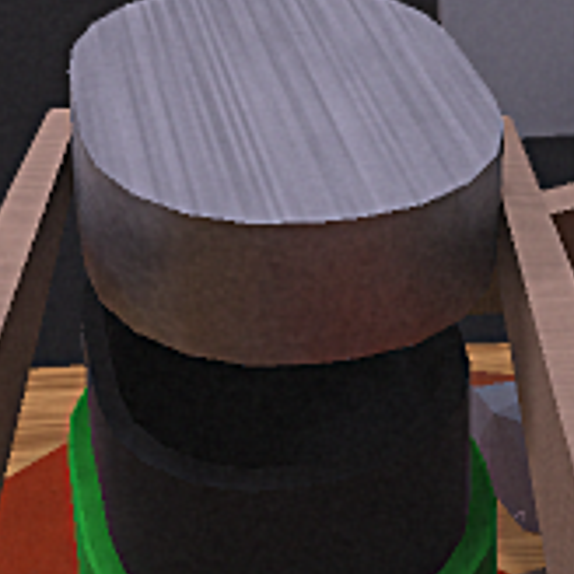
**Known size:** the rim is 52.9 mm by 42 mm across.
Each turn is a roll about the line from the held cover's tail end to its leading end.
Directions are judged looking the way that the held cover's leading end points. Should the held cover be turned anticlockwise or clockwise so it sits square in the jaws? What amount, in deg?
13° clockwise
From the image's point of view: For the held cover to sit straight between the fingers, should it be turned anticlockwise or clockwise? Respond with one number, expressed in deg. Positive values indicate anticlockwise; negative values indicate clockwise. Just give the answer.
-13
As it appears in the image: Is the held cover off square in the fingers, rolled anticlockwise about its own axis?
yes
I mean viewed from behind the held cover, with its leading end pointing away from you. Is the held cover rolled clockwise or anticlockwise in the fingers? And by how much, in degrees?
13° anticlockwise
